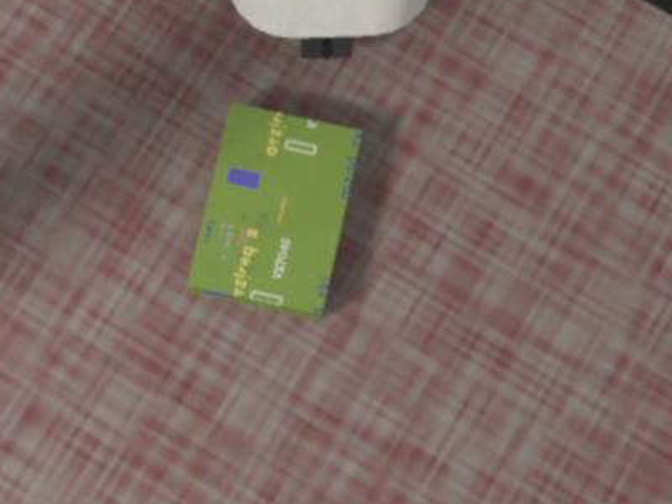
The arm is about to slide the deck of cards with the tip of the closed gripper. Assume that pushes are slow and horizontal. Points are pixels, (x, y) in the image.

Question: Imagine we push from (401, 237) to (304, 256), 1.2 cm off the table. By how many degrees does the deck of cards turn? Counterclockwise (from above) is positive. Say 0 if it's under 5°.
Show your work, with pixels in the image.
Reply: In the image, it goes mostly left.
The center of mass is at (276, 211).
The push's line passes below the center of mass.
Pushing left, below the center of mass, turns it clockwise.
Answer: -25
